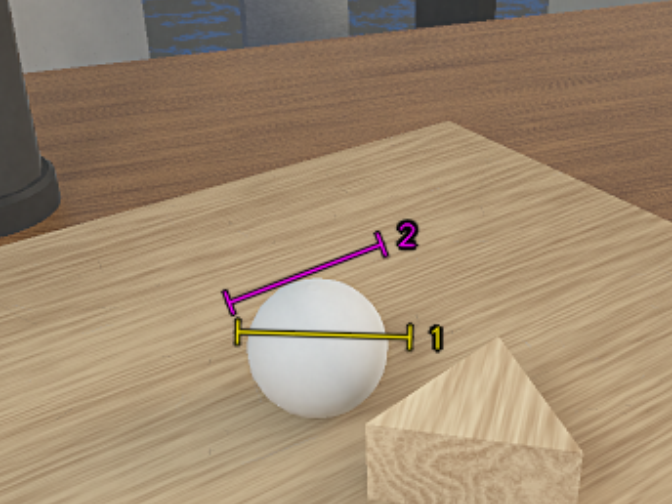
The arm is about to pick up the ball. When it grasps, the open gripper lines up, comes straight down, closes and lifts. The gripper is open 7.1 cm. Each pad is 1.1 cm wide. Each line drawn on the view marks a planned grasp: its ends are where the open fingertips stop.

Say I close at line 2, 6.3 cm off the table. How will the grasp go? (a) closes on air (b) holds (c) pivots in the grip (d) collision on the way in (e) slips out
a
